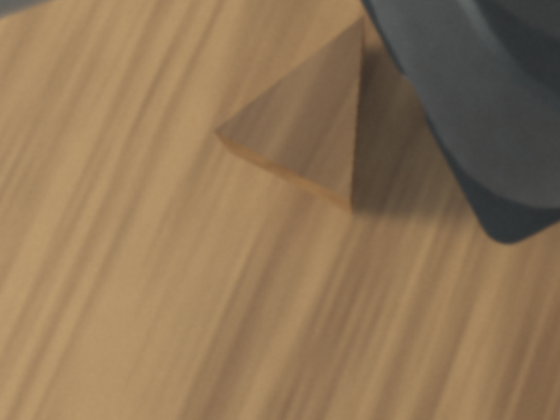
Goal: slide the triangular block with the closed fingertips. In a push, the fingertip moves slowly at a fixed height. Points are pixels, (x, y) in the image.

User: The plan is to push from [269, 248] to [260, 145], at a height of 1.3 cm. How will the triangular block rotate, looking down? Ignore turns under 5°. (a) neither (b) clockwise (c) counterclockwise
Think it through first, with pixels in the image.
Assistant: In the image, it goes mostly up.
The center of mass is at [312, 125]. Projected to the push's height, it's at [311, 119].
The push's line passes left of the center of mass.
Pushing up, left of the center of mass, turns it clockwise.
Answer: b
